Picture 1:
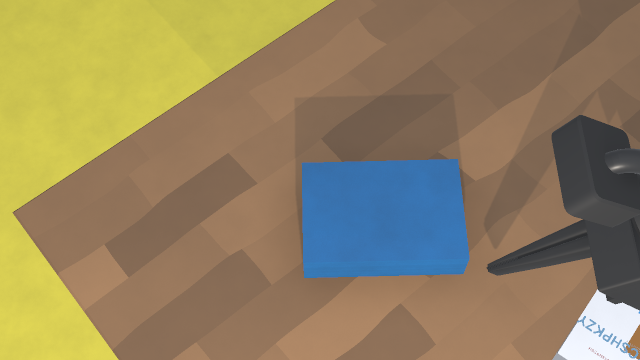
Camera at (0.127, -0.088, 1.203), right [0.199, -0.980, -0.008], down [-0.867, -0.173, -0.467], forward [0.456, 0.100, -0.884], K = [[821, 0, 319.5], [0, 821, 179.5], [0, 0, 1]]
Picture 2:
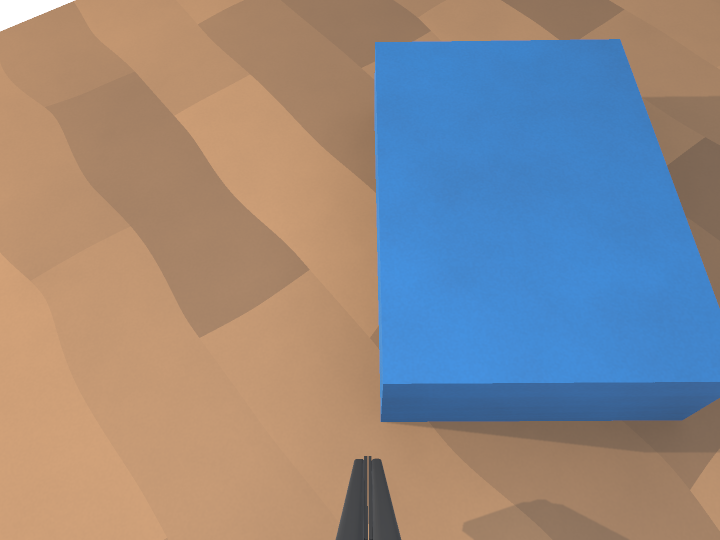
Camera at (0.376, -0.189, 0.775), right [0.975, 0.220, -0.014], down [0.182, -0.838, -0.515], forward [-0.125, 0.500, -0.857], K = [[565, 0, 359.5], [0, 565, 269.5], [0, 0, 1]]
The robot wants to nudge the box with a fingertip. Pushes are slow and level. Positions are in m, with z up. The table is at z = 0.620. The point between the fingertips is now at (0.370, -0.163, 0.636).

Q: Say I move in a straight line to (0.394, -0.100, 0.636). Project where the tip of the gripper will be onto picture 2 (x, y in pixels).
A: (497, 272)

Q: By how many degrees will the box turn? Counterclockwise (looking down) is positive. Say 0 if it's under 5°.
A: 0
